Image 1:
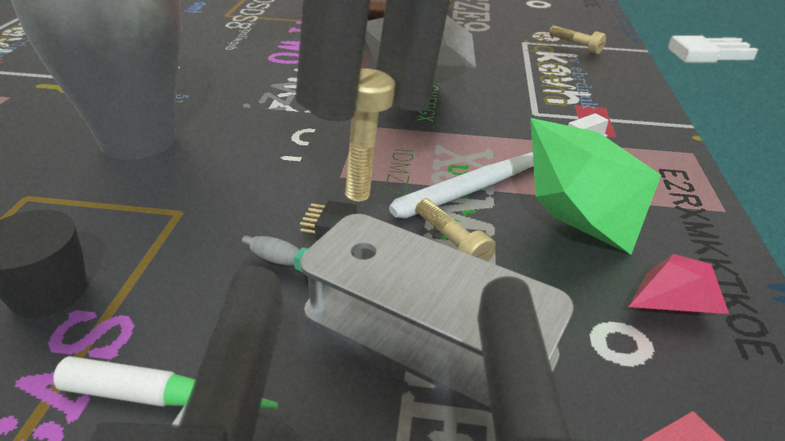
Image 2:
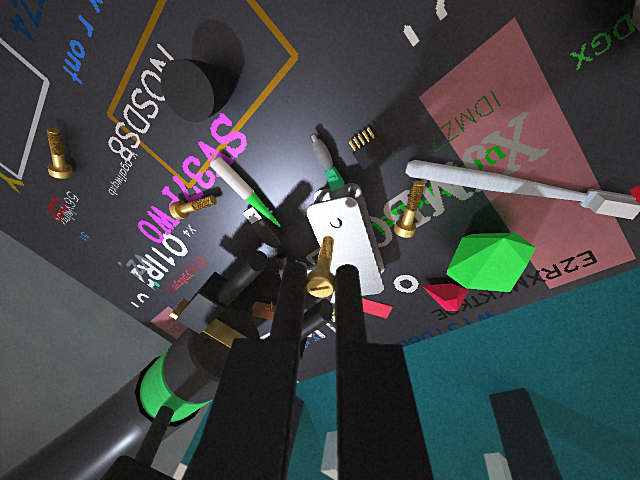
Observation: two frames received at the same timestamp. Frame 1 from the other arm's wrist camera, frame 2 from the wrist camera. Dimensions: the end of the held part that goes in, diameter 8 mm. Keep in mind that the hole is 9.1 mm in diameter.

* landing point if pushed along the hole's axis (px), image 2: (334, 221)
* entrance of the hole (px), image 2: (336, 223)
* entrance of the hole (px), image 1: (363, 251)
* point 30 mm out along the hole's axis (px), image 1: (362, 179)
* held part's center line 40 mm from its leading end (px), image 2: (319, 288)
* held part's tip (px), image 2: (328, 240)
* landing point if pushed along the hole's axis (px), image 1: (358, 250)

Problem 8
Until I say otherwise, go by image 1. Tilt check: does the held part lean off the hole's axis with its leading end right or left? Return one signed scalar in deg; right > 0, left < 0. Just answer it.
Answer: -5
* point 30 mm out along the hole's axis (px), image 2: (328, 248)
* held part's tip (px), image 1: (357, 194)

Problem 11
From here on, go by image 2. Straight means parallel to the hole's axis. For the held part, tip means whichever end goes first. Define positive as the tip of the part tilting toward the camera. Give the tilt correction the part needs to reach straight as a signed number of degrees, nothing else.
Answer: -2

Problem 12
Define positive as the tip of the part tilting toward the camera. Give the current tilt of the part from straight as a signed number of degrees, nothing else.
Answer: 2
